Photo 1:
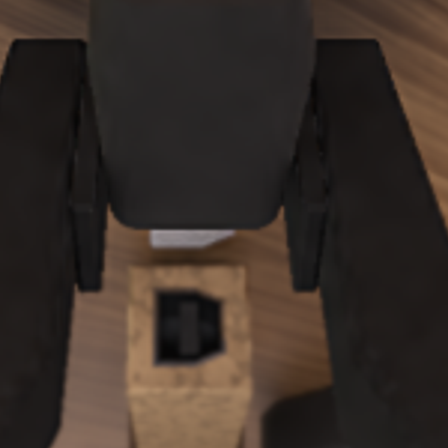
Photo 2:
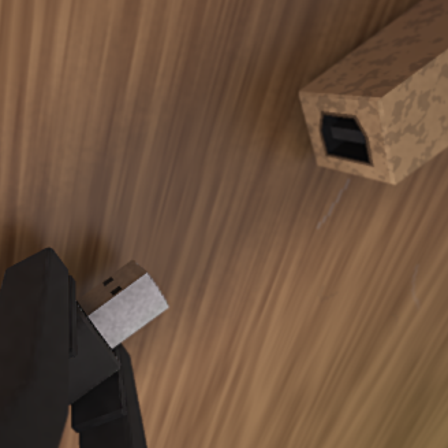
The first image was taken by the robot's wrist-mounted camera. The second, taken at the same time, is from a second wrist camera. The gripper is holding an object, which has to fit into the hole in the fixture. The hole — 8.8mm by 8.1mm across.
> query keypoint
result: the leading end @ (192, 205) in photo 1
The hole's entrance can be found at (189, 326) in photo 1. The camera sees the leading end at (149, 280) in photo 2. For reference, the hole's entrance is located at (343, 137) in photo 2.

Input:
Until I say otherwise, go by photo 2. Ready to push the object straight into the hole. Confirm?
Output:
Yes. It's lined up and straight, so slide it straight in.
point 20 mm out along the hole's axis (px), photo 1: (190, 273)
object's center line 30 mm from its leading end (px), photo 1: (198, 25)
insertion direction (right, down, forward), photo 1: [0.00, 0.53, 0.85]
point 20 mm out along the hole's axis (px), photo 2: (243, 211)
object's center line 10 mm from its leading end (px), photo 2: (101, 316)
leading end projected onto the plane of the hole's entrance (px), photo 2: (343, 138)
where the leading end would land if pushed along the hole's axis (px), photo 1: (188, 326)
